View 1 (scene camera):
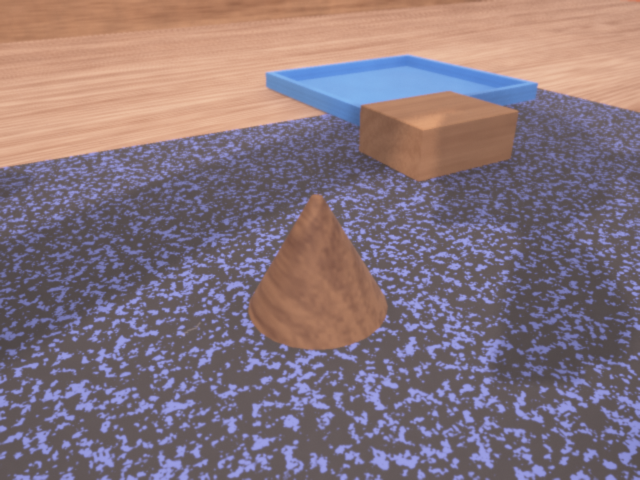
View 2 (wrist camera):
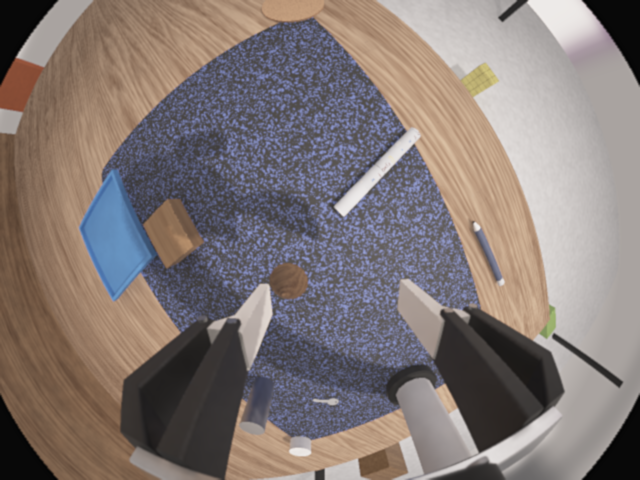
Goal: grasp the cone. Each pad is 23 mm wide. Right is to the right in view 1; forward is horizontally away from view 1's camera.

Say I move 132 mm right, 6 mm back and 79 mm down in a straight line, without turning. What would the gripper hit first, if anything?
Nothing
